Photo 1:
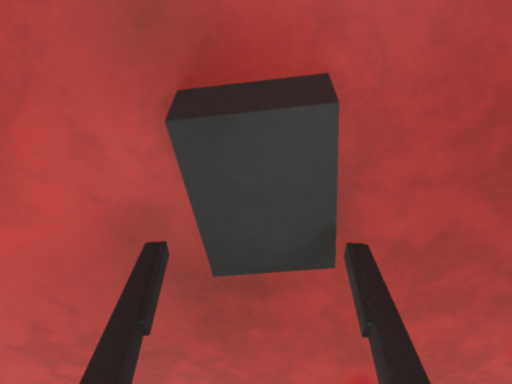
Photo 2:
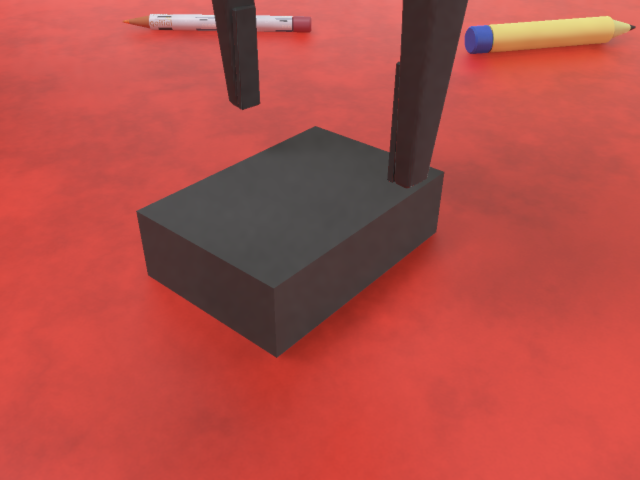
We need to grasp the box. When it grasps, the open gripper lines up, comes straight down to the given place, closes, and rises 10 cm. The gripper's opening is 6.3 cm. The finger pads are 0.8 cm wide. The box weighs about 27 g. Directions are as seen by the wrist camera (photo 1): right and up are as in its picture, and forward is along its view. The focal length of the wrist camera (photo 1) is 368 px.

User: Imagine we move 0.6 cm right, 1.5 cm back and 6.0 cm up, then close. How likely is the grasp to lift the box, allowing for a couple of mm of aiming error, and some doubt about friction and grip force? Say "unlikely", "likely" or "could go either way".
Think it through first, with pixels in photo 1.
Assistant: Open fingertips: [174, 65] and [374, 67]
Their height above the table: 1.4 cm
Way in: clear.
Between the pads: nothing. They close 0.4 cm to the side of it.
Answer: unlikely
